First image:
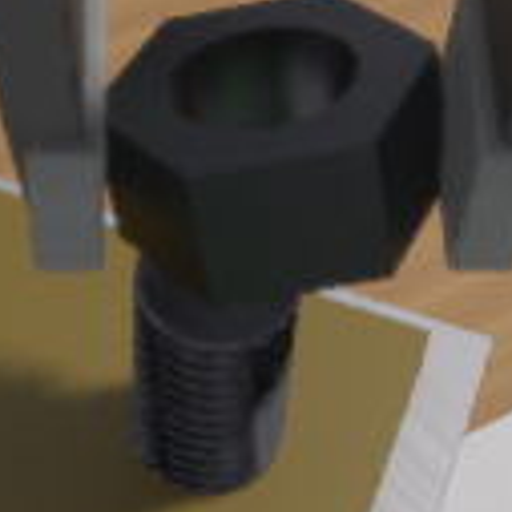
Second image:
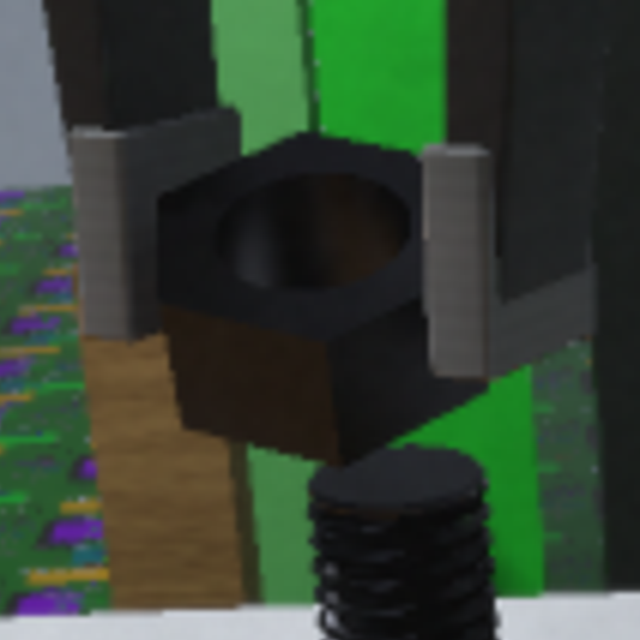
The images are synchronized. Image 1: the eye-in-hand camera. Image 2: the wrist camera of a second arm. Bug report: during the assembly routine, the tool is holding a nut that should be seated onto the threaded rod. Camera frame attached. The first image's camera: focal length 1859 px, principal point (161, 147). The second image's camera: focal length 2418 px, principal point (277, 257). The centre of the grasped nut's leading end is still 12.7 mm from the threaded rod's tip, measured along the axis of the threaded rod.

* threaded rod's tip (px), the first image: (217, 275)
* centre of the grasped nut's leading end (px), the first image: (285, 207)
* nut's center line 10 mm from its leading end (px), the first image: (271, 131)
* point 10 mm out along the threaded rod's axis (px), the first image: (221, 224)
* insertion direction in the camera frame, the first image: [-0.02, 0.61, 0.79]
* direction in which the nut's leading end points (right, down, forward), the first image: [0.18, 0.82, 0.54]
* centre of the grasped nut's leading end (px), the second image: (328, 356)
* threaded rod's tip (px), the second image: (395, 473)
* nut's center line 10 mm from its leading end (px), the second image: (319, 283)
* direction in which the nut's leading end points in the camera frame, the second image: [0.11, 0.79, 0.60]
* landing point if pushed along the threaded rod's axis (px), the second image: (339, 466)
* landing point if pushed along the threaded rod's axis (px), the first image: (277, 272)

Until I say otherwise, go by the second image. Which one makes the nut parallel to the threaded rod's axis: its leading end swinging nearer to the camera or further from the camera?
nearer

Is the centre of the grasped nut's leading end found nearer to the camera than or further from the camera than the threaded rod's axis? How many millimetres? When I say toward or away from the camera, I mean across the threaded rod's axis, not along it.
3.5 mm further

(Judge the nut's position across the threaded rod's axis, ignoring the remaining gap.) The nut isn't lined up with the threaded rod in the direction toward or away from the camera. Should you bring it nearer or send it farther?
Nearer

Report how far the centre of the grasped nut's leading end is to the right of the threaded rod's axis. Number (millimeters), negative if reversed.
-5.9

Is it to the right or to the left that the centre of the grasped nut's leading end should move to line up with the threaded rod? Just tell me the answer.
right
